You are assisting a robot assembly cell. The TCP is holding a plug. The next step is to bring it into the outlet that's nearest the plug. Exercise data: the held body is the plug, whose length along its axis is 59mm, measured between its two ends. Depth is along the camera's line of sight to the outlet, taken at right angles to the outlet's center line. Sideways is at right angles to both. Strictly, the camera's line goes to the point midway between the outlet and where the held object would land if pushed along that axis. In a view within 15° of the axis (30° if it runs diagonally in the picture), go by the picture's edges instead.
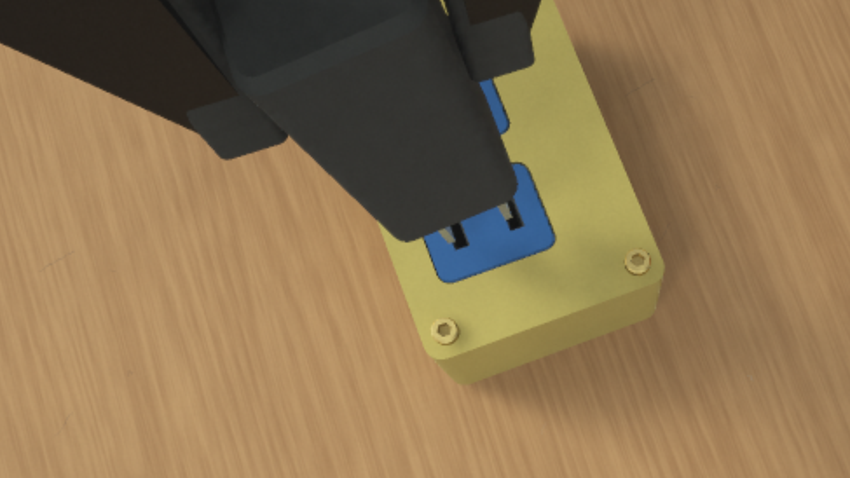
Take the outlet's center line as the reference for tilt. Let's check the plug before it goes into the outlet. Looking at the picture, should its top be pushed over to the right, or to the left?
Right
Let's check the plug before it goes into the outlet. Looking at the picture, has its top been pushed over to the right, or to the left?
Left
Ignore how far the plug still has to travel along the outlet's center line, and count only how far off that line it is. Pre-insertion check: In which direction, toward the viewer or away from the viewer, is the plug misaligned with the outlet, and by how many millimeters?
Toward the viewer, 3.1 mm
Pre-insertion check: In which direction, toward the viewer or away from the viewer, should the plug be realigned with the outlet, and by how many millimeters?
Away from the viewer, 3.1 mm
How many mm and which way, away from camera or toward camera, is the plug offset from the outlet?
3.1 mm toward the camera.
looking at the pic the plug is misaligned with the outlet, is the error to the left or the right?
to the left
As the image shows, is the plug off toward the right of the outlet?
No
